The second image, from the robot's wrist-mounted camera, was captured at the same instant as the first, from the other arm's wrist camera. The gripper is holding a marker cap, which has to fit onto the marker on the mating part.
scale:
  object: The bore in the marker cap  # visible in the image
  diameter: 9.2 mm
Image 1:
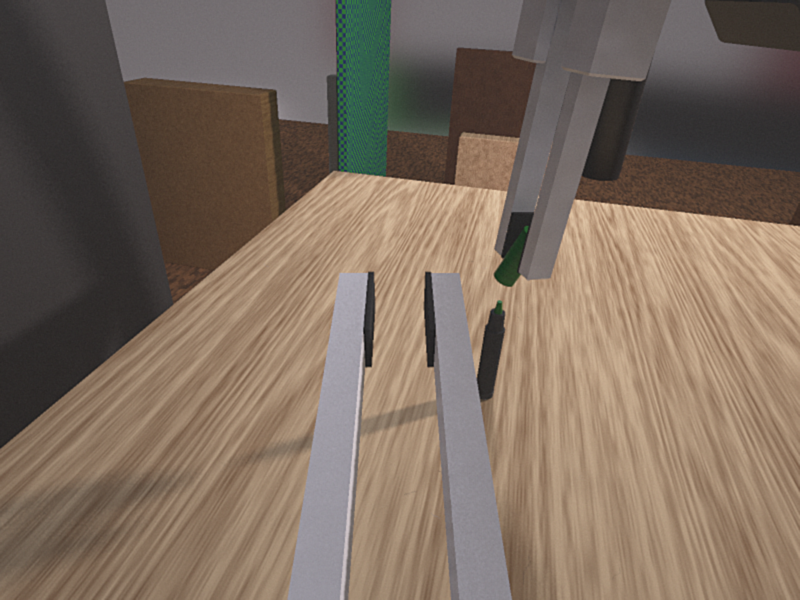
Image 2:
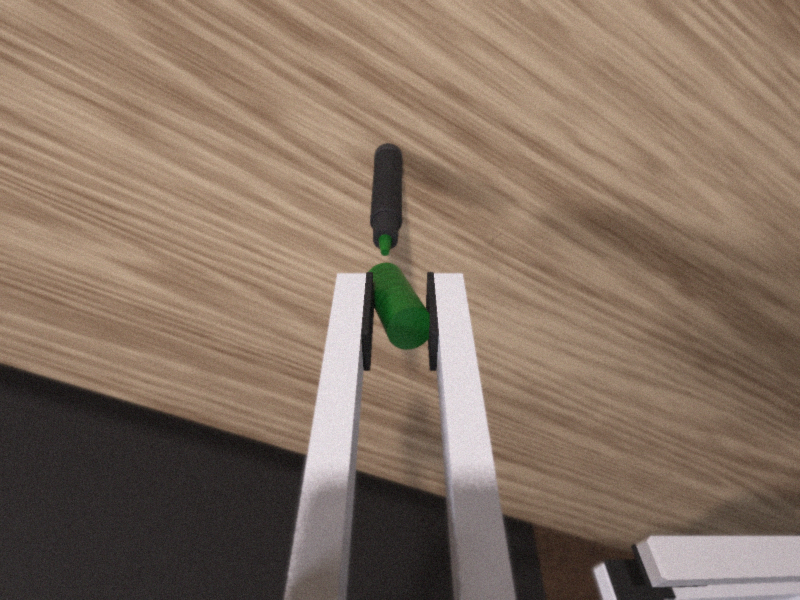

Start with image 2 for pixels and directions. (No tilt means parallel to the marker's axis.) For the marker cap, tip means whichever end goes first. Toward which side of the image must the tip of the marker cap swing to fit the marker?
Right

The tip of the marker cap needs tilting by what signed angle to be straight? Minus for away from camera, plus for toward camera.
+17°

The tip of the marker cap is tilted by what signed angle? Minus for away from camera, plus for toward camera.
-17°
